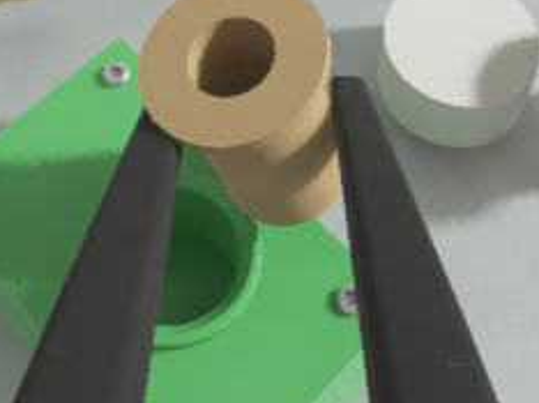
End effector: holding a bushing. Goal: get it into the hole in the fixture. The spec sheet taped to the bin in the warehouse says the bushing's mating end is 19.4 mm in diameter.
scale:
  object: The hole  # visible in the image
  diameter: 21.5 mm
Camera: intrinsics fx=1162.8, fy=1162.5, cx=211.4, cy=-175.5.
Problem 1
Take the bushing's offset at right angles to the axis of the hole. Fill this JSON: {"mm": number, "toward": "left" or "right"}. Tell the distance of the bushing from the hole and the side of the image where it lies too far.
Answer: {"mm": 18.3, "toward": "right"}
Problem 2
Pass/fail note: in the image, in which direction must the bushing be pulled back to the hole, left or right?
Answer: Left
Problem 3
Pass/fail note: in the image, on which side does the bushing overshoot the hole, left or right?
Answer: Right
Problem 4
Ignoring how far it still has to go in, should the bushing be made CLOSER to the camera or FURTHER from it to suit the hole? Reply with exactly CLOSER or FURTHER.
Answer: CLOSER
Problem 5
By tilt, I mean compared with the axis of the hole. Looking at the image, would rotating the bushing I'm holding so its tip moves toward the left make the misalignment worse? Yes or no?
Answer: No
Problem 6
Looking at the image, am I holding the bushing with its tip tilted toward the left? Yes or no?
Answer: No
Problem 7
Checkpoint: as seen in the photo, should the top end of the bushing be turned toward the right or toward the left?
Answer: right
